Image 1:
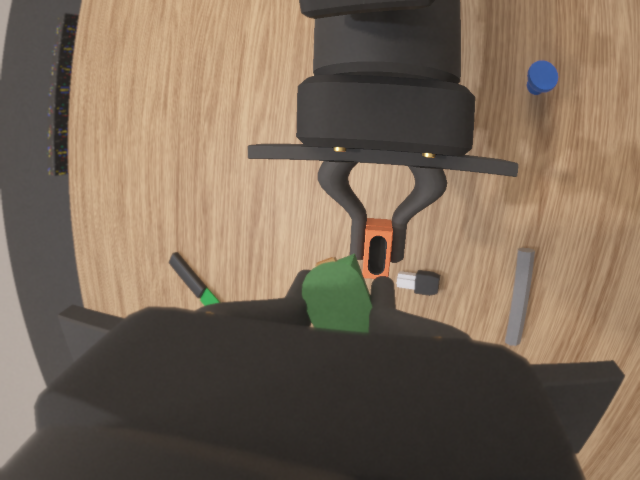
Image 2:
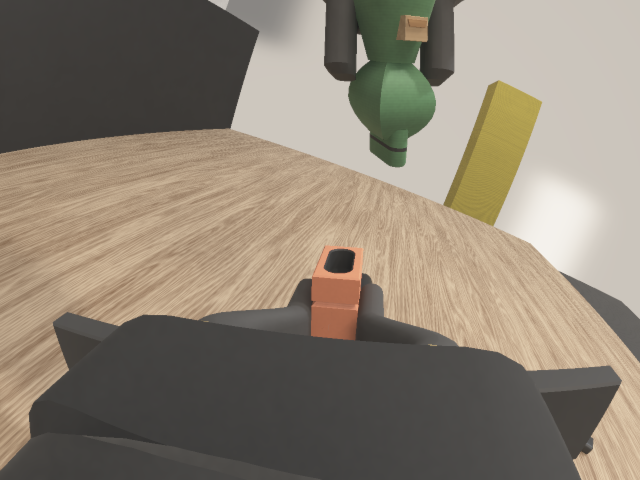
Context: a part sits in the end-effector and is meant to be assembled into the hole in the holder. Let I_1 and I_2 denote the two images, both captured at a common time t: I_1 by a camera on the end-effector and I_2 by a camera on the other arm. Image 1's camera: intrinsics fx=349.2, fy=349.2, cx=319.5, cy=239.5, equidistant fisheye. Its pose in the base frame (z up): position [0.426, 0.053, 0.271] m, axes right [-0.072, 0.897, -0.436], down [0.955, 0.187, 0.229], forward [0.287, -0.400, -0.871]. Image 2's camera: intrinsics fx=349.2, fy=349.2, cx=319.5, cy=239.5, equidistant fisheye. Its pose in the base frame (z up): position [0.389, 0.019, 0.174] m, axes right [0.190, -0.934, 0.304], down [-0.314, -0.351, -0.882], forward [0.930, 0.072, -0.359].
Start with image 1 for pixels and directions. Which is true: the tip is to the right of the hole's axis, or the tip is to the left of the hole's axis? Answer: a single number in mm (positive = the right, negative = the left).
-9.8
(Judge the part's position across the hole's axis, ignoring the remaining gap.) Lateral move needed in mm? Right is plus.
9.8 mm
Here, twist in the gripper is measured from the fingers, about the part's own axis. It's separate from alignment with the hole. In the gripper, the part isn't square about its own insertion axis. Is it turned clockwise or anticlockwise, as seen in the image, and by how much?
anticlockwise, 25°
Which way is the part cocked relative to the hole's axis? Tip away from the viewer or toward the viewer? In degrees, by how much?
away, 14 degrees
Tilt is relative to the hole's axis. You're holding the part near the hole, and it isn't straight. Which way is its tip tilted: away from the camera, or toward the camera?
away
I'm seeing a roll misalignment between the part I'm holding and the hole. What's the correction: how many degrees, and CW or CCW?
25° CW
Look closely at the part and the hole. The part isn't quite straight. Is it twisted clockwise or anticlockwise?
anticlockwise
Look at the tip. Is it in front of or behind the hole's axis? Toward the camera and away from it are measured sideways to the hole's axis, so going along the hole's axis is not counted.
behind
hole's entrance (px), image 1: (377, 255)
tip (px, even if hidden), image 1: (347, 281)
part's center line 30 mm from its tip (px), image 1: (340, 298)
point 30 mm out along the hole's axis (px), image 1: (376, 284)
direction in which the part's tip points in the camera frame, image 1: [0.14, -0.03, 0.99]
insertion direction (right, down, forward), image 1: [0.16, -0.27, 0.95]
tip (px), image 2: (386, 157)
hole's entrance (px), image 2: (340, 260)
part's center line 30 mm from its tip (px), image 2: (391, 29)
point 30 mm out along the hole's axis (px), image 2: (345, 140)
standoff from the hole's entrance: 26.4 mm
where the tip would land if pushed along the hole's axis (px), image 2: (379, 260)
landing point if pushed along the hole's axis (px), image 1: (353, 257)
